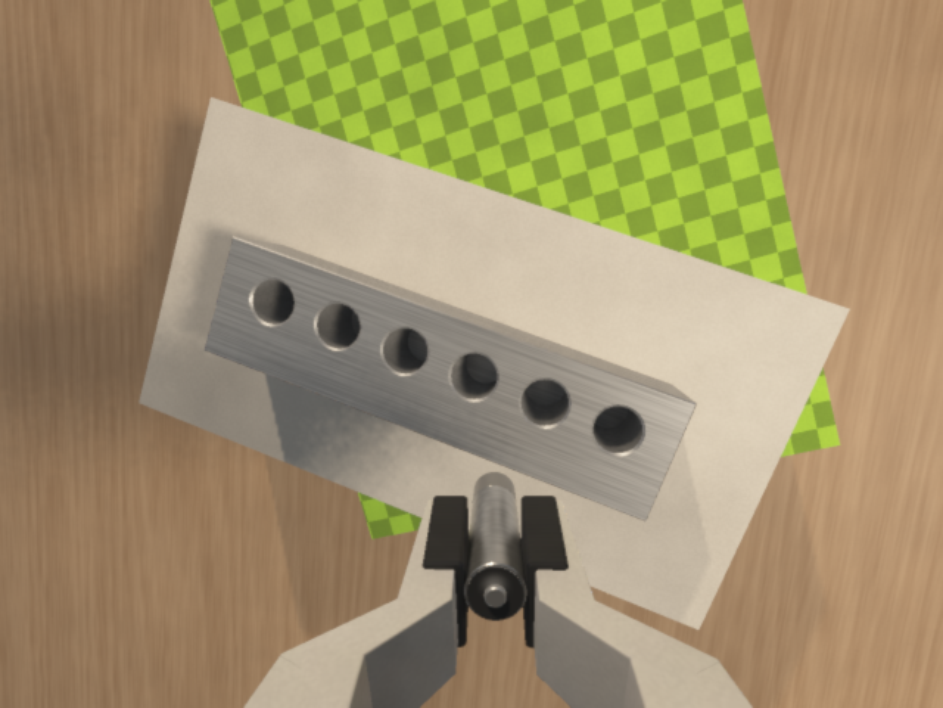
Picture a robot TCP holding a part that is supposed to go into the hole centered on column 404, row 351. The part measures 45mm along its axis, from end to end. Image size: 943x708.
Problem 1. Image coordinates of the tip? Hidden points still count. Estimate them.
(494, 491)
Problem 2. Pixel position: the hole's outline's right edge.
(427, 351)
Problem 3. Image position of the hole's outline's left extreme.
(382, 350)
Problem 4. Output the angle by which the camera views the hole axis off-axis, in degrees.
18
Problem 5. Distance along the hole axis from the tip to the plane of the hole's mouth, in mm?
15.3 mm
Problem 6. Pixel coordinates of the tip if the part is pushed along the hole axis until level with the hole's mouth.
(500, 470)
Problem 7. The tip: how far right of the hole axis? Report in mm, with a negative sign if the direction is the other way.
27.4
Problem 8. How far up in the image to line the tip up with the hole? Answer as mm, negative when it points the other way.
33.5
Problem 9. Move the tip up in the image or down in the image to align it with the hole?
Up
